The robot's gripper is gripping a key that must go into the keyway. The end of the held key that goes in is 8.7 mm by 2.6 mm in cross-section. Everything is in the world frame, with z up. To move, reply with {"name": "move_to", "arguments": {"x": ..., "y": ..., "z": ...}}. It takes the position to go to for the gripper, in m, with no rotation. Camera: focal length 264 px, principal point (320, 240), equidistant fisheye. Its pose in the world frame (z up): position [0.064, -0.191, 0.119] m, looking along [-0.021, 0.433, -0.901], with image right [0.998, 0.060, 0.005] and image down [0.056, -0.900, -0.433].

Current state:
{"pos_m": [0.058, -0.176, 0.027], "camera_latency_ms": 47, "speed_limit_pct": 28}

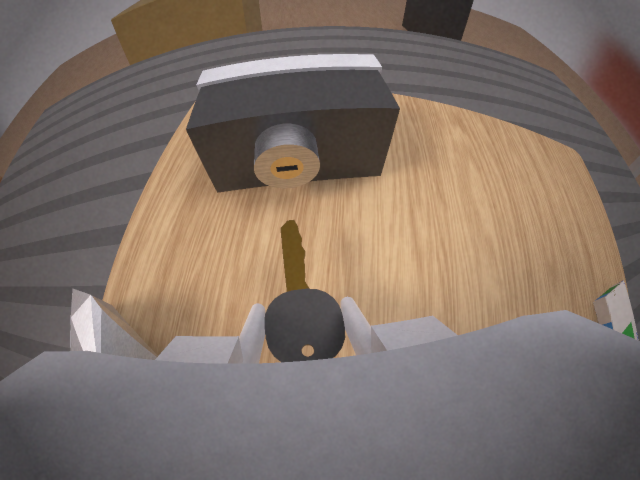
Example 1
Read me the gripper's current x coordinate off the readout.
0.058
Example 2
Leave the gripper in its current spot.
{"name": "move_to", "arguments": {"x": 0.058, "y": -0.176, "z": 0.027}}
